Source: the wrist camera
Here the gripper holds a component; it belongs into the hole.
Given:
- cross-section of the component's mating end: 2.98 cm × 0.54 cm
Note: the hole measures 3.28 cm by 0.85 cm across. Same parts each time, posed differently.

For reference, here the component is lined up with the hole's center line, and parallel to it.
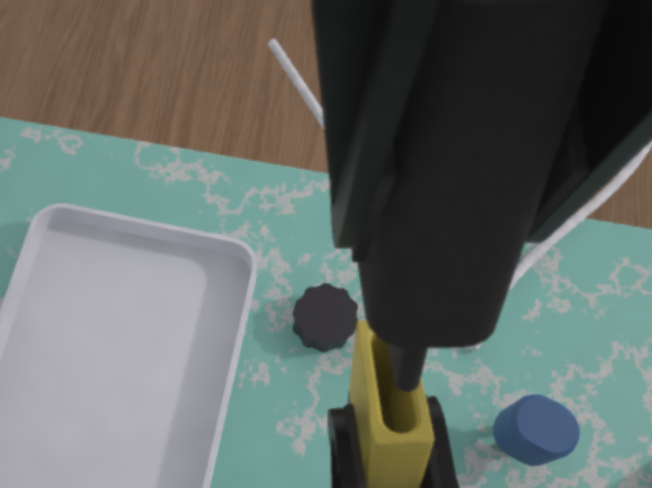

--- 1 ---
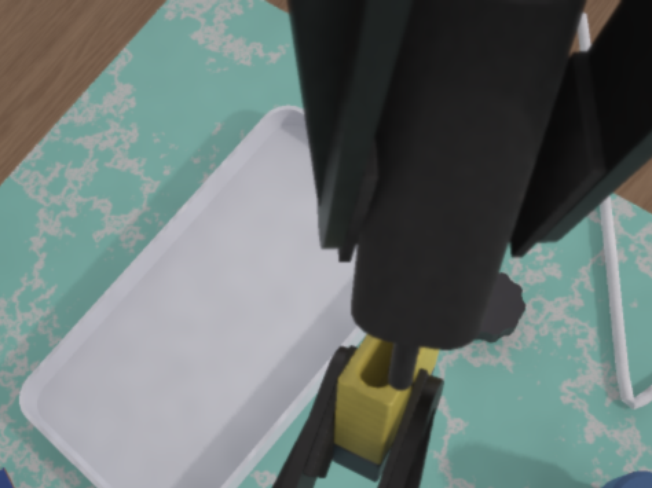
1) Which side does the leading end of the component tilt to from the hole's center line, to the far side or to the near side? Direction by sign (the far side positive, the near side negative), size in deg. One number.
-3.0
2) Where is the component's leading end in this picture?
[405, 343]
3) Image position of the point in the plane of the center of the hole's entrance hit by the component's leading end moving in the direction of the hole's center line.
[402, 360]
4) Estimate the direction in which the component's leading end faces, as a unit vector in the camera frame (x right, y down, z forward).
[0.02, 0.65, 0.76]
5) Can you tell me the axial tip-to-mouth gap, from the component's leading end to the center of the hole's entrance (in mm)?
6.8 mm

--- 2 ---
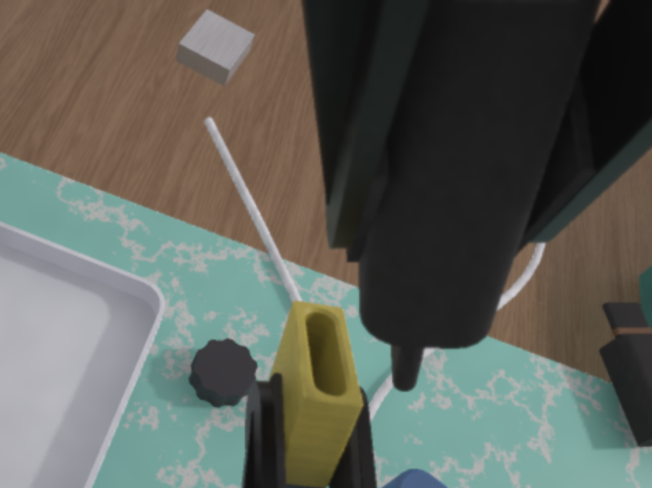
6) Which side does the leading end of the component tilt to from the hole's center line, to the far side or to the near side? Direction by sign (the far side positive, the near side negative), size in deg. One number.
15.5
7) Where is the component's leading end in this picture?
[401, 344]
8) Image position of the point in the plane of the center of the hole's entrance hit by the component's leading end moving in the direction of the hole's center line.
[385, 377]
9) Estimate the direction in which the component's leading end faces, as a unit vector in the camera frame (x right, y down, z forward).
[0.02, 0.65, 0.76]
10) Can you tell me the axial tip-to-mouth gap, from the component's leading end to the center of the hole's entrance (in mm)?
11.3 mm

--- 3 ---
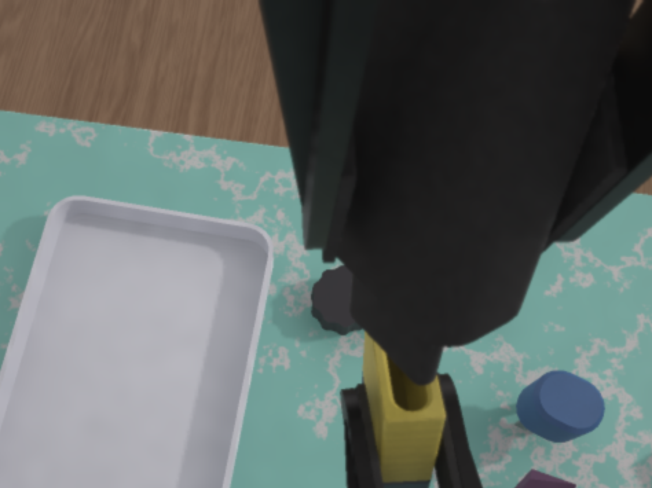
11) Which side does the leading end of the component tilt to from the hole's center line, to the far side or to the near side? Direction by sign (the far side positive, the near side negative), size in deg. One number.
-1.6
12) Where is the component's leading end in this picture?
[389, 344]
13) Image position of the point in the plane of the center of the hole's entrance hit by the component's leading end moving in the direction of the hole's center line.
[387, 366]
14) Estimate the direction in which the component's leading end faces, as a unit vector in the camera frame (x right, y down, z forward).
[0.02, 0.65, 0.76]
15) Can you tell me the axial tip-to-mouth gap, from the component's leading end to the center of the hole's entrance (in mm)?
9.1 mm

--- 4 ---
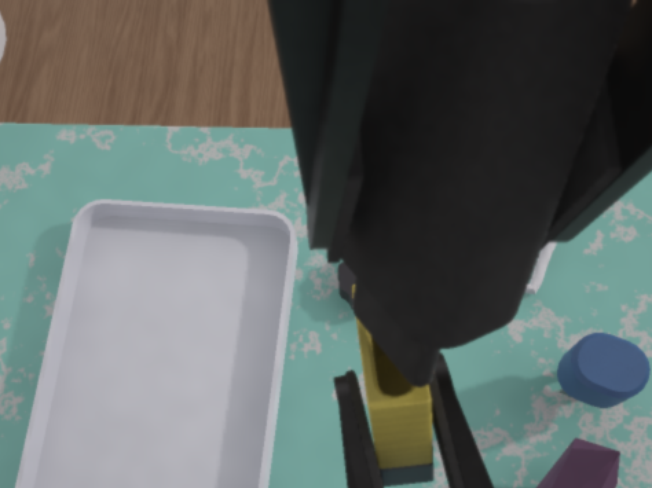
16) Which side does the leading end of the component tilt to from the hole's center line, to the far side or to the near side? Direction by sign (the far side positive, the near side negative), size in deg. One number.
-2.8
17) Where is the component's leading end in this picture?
[390, 344]
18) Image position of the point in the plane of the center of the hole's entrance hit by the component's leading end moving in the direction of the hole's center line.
[390, 350]
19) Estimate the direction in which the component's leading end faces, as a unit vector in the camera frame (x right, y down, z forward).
[0.02, 0.65, 0.76]
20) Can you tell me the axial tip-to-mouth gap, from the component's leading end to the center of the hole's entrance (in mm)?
2.5 mm

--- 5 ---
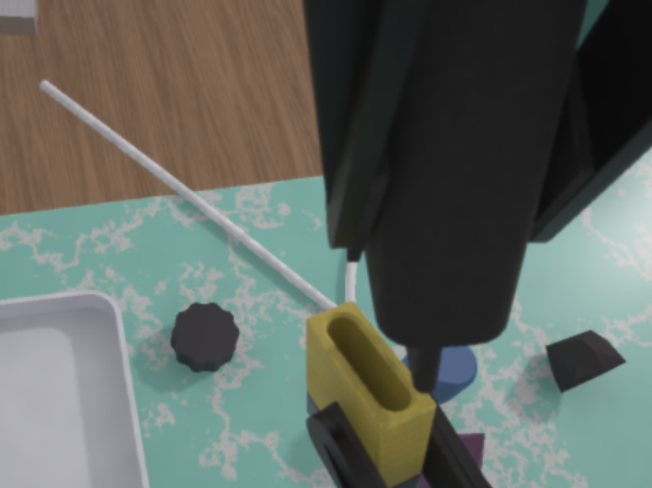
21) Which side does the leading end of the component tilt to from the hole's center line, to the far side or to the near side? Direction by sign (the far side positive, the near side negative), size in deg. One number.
-0.1
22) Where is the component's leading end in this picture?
[416, 346]
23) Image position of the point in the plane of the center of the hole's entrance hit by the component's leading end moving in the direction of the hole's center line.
[413, 360]
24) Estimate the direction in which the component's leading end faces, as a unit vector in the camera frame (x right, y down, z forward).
[0.09, 0.66, 0.75]
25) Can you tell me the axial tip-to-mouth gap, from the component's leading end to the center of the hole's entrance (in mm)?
5.5 mm

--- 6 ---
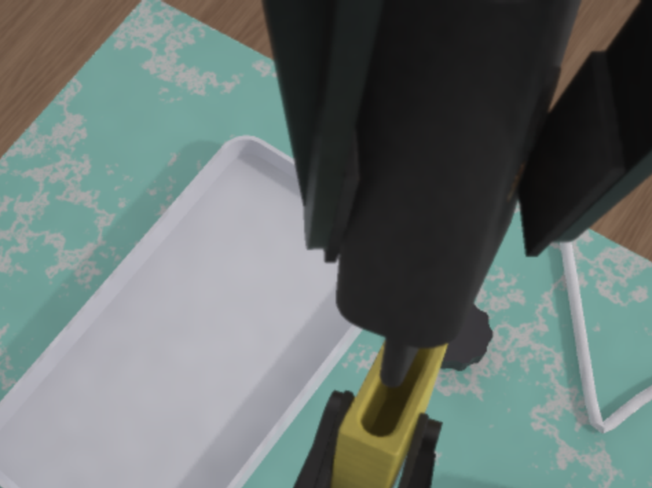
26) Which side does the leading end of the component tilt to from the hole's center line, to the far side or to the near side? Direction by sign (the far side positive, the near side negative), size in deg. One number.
-0.6
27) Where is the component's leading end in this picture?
[409, 343]
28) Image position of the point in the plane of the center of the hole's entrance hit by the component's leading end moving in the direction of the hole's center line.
[404, 360]
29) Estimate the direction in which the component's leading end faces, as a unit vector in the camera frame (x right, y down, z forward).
[0.02, 0.65, 0.76]
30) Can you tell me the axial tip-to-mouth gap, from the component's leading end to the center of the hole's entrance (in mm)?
6.8 mm

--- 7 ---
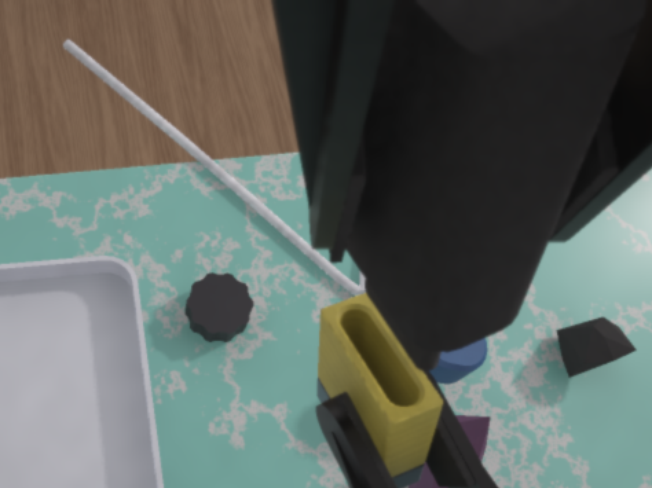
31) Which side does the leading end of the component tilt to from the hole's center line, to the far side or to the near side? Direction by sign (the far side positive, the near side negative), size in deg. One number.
5.0
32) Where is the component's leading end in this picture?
[399, 325]
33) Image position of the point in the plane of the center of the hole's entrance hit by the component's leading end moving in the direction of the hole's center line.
[395, 346]
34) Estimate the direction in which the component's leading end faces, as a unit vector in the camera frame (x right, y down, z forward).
[0.07, 0.54, 0.84]
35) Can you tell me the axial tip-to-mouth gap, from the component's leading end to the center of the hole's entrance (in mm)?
8.6 mm
